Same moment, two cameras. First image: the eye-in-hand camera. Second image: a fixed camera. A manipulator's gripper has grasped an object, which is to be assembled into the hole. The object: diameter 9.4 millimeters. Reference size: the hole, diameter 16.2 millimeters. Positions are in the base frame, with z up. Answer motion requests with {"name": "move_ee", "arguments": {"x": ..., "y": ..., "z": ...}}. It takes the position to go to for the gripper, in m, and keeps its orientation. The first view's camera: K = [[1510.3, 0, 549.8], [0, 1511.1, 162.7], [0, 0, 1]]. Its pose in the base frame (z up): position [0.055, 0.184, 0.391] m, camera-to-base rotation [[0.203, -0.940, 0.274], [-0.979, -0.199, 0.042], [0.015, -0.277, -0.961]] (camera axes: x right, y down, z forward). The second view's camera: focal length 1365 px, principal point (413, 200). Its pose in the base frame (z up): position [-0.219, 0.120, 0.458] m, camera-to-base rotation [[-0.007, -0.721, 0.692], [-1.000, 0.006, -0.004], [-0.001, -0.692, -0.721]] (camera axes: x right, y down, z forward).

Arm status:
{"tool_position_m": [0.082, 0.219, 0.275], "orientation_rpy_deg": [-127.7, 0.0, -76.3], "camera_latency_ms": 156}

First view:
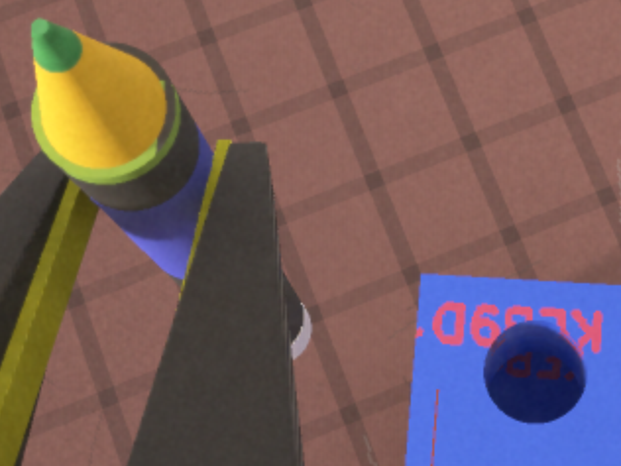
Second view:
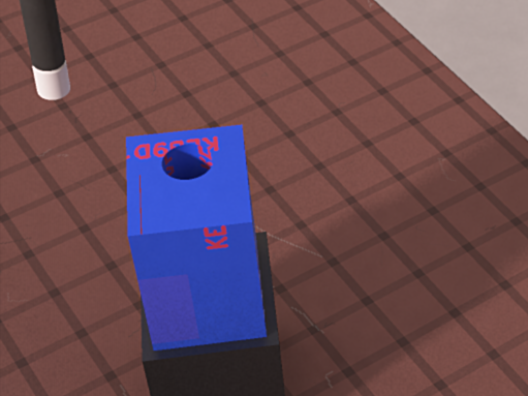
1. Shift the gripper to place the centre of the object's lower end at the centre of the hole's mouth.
{"name": "move_ee", "arguments": {"x": 0.089, "y": 0.185, "z": 0.239}}

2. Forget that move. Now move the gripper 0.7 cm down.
{"name": "move_ee", "arguments": {"x": 0.082, "y": 0.219, "z": 0.268}}
